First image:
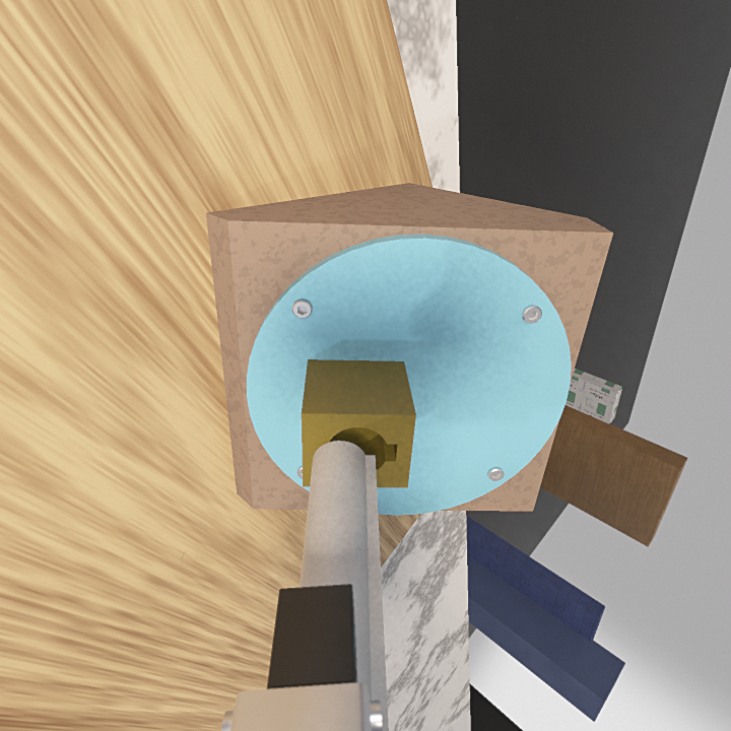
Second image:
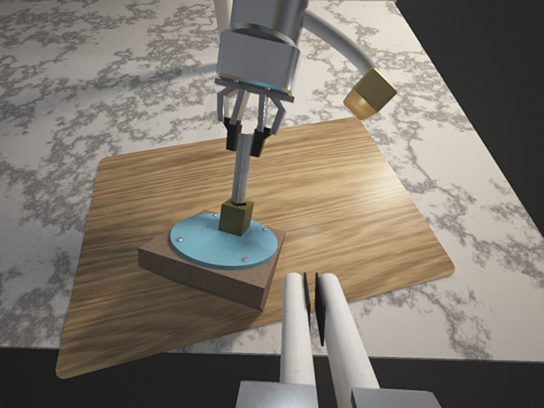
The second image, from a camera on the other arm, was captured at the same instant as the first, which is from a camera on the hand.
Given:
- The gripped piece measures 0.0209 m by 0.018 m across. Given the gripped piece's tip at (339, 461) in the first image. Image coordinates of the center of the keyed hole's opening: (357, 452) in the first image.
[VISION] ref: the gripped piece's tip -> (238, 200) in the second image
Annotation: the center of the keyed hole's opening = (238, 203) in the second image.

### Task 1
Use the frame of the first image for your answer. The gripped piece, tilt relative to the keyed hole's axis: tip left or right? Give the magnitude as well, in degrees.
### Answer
Right, 1 deg
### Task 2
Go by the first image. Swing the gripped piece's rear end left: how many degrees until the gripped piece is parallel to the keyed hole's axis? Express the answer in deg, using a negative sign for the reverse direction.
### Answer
-1
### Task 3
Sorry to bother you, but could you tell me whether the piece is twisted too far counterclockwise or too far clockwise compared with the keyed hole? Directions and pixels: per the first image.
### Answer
Counterclockwise
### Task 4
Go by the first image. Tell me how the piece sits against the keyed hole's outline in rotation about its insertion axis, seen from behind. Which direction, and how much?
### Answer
Counterclockwise, 4 degrees
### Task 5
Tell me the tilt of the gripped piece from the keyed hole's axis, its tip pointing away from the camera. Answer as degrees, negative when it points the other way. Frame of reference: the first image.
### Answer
-3
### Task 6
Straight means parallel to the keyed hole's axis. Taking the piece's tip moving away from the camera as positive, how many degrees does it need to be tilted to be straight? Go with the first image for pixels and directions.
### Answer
3°
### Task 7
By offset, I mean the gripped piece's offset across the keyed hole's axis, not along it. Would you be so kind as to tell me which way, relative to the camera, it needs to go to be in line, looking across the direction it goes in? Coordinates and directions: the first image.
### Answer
Toward the camera
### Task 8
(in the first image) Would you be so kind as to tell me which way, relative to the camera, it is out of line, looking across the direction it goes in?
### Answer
Away from the camera
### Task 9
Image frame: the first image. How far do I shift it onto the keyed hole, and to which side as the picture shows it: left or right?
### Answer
5.9 mm to the right
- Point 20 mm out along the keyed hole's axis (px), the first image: (359, 495)
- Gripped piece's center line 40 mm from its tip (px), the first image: (335, 564)
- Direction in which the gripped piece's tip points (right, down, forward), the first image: [-0.01, -0.54, 0.84]
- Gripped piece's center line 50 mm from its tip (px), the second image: (242, 162)
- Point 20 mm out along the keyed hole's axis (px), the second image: (241, 188)
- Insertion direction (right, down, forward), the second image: [-0.20, 0.93, 0.31]
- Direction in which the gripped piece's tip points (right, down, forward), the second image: [-0.16, 0.95, 0.28]
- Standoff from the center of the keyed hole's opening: 0.6 mm
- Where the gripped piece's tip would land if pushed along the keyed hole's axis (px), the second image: (237, 201)
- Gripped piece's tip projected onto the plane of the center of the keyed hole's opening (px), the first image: (339, 460)
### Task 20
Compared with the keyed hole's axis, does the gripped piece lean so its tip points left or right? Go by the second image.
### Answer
Right
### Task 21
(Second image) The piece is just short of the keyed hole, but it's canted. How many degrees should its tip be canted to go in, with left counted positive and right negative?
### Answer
+2°
